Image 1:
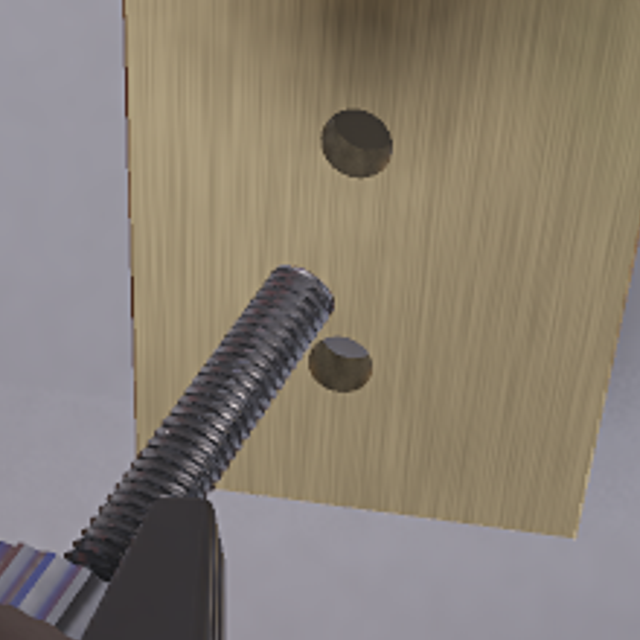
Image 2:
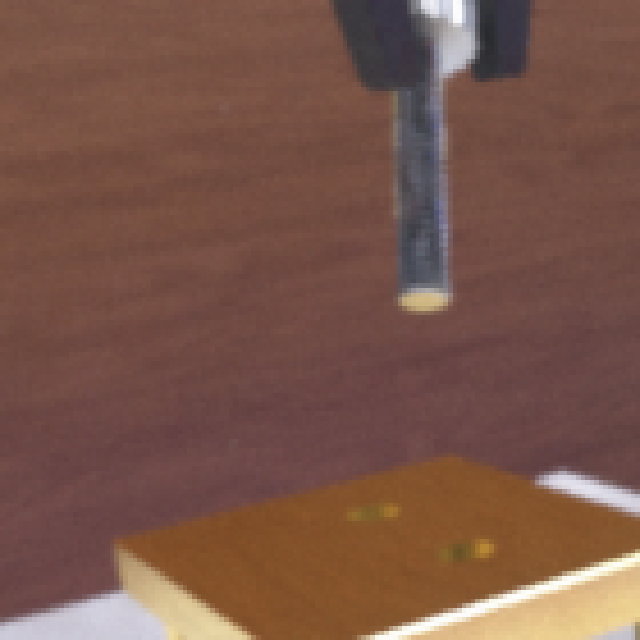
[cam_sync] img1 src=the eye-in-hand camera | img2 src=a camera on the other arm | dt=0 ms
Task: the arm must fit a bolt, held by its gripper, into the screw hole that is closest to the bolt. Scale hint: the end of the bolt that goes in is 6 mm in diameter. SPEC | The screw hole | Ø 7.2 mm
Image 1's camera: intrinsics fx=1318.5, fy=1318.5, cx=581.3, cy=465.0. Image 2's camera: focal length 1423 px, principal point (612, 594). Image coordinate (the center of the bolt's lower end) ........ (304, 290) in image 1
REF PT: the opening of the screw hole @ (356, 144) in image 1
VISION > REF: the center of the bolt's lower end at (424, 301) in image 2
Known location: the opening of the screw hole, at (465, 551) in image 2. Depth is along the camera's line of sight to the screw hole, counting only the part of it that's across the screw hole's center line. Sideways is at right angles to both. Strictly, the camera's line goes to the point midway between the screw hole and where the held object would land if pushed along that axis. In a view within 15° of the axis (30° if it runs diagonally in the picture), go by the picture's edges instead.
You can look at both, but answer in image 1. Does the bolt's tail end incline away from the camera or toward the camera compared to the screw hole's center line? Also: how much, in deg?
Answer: 27° away

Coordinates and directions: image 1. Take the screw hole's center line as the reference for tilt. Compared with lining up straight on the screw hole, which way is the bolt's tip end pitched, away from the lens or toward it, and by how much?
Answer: Toward the lens, 27°

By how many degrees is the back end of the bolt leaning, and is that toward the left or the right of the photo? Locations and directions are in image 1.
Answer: 11°, toward the left.

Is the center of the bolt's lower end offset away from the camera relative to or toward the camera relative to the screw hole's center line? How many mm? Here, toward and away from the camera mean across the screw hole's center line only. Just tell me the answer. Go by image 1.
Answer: 1 mm away

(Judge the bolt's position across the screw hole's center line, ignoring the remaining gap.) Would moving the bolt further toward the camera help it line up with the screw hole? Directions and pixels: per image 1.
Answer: Yes
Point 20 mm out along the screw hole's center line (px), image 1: (322, 228)
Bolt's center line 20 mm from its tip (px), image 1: (172, 477)
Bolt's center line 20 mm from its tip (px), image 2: (419, 137)
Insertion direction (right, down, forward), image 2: [0.10, 0.94, 0.34]
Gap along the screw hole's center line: 30 mm
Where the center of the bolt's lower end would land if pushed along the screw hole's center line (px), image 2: (460, 550)
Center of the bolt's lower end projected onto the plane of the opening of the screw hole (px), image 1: (358, 152)
